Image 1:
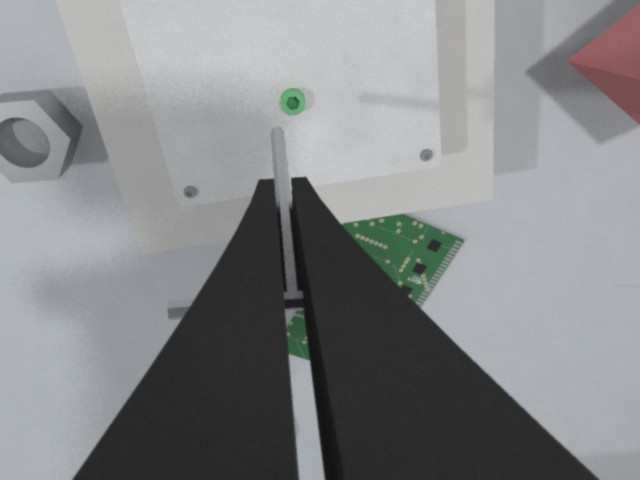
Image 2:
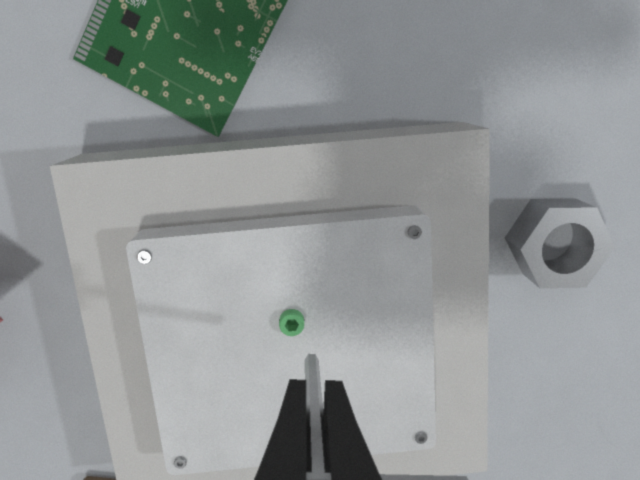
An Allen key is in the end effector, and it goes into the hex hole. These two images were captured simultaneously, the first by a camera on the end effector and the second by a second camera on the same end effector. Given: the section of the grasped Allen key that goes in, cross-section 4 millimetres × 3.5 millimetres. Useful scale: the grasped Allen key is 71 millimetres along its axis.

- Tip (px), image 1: (277,131)
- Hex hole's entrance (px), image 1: (293,103)
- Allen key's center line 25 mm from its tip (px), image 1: (281,178)
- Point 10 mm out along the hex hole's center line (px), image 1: (293,111)
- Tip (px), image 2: (311,359)
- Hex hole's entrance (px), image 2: (291,325)
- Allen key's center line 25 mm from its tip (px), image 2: (313,390)
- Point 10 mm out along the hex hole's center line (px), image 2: (292,338)
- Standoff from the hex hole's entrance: 25.8 mm
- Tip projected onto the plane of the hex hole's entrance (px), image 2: (308,321)
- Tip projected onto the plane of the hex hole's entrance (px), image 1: (277,108)

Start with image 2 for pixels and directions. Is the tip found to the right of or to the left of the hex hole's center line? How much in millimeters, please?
5.4 mm right

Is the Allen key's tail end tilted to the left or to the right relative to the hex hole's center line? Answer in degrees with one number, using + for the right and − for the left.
-1

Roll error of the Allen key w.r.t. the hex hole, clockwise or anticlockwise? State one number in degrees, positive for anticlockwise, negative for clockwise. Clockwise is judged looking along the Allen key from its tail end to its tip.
-7

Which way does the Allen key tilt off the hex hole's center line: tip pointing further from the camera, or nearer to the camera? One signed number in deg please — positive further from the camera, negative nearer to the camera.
11

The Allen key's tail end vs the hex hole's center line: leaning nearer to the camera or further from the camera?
Nearer

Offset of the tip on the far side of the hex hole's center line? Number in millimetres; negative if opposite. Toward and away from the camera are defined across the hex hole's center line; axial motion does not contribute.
-0.9
